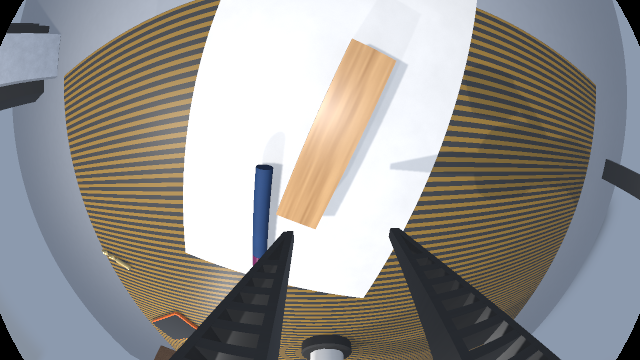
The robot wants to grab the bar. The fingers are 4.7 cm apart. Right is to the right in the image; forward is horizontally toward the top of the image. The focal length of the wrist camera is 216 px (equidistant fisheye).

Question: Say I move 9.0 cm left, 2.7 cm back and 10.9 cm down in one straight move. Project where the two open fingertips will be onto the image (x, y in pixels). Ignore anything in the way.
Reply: (223, 193) and (264, 193)

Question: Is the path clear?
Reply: No

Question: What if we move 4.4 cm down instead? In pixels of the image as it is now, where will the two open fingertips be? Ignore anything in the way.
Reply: (300, 197) and (370, 196)

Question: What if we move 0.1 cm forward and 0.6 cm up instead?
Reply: (292, 240) and (392, 237)

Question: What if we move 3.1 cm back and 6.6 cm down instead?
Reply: (304, 220) and (361, 219)

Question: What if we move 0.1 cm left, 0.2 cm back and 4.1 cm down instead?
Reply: (299, 202) and (370, 201)
